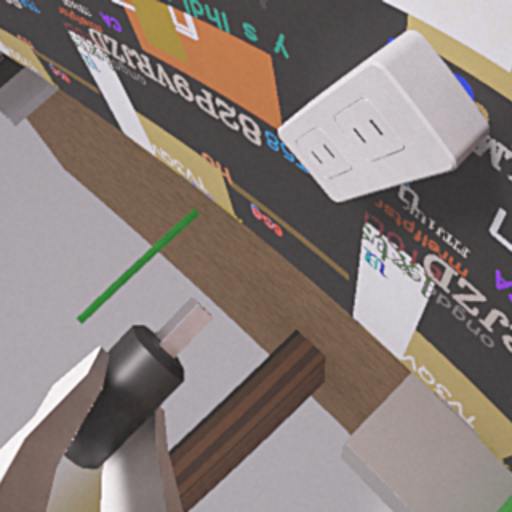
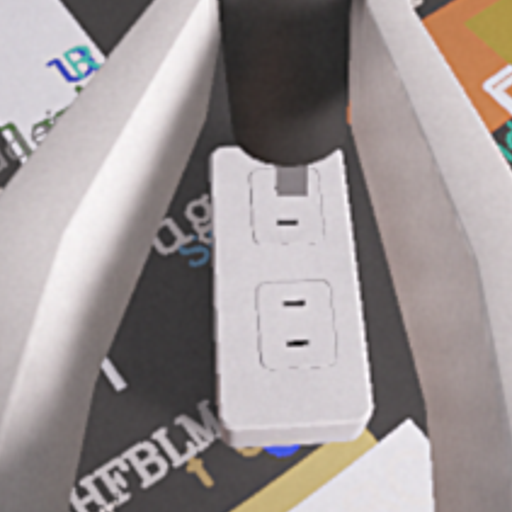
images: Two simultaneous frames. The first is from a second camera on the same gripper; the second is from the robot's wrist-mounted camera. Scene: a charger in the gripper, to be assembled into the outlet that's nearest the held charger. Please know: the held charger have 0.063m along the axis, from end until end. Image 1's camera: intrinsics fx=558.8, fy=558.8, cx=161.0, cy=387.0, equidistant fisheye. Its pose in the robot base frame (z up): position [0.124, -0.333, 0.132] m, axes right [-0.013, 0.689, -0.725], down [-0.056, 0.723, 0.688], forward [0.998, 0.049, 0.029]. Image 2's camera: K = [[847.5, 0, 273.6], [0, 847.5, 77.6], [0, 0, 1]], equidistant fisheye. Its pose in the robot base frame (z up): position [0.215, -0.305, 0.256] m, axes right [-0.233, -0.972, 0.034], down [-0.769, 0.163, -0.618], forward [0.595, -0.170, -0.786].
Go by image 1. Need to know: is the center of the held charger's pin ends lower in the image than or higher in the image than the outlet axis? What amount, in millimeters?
lower, 5.4 mm
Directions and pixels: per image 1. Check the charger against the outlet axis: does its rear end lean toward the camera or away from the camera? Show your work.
If it were straight, the charger would be seen about 83° from end-on
It's seen about 91° from end-on
Its rear end leans 91 - 83 = 8° away from the camera, so its tip points toward the camera
=> away
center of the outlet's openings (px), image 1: x=367, y=131
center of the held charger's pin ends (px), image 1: x=202, y=305
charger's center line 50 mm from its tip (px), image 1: x=96, y=416
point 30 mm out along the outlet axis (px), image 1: x=312, y=180
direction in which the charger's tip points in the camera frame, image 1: [0.69, -0.71, -0.17]
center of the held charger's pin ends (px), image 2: x=294, y=170
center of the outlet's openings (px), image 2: x=296, y=323
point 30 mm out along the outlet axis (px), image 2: x=302, y=281
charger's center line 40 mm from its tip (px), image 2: x=287, y=20
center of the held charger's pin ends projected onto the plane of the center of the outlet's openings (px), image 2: x=278, y=326
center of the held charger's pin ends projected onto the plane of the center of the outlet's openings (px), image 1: x=378, y=142
